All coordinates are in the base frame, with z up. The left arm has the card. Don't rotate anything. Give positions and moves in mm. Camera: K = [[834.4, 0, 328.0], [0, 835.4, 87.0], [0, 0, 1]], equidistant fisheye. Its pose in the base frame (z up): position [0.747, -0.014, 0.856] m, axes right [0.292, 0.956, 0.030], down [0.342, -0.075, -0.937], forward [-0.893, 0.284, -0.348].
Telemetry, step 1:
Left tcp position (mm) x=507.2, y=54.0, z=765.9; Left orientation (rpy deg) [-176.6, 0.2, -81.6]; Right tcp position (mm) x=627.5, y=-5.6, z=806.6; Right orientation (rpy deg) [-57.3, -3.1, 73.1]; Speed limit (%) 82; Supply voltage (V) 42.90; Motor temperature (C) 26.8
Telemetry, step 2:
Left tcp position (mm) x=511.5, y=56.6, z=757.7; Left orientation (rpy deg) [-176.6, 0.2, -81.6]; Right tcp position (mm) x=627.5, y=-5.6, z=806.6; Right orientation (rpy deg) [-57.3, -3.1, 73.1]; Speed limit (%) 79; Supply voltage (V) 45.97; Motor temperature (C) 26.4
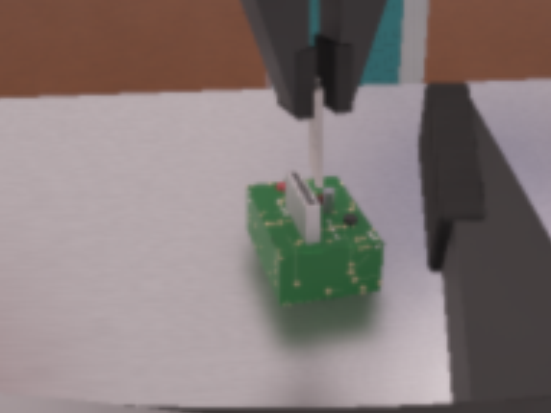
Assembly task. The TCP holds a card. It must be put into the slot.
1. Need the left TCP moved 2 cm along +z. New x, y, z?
x=511.5, y=56.6, z=777.7
